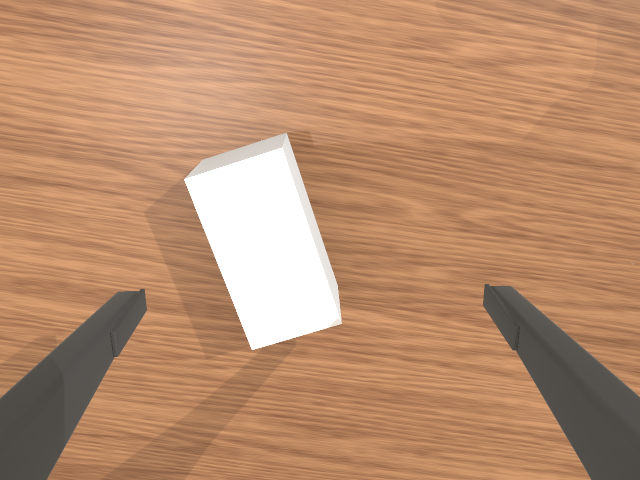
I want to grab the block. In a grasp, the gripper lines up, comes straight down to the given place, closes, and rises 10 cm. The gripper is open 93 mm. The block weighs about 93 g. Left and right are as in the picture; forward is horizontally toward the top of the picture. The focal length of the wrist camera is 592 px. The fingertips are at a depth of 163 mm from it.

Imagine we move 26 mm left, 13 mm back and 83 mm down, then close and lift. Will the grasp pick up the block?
Yes.
